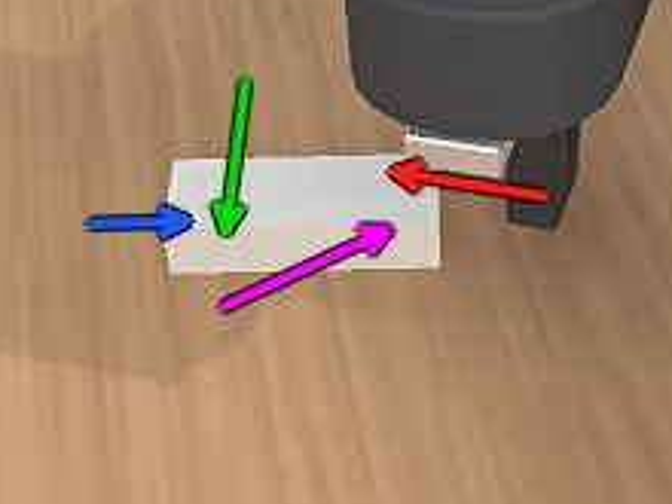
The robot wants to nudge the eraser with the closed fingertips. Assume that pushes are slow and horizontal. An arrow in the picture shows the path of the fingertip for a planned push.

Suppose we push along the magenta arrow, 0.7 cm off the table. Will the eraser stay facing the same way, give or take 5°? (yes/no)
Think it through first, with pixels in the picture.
The push goes from (223, 306) to (388, 230).
In the picture, it goes mostly right.
The center of mass is at (305, 213).
The push's line passes below the center of mass.
Pushing right, below the center of mass, turns it counterclockwise.
Answer: no
